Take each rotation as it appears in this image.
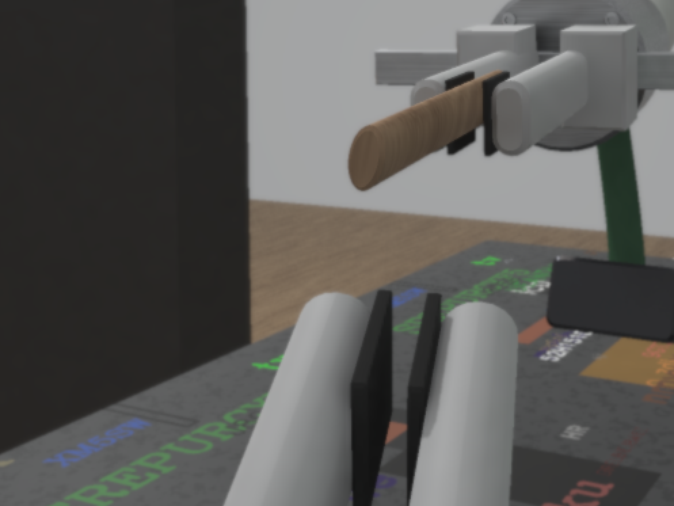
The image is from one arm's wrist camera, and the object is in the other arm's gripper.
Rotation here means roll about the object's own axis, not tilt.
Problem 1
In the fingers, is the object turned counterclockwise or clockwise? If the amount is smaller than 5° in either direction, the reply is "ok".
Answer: Clockwise
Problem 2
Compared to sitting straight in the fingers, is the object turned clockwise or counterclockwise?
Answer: Clockwise
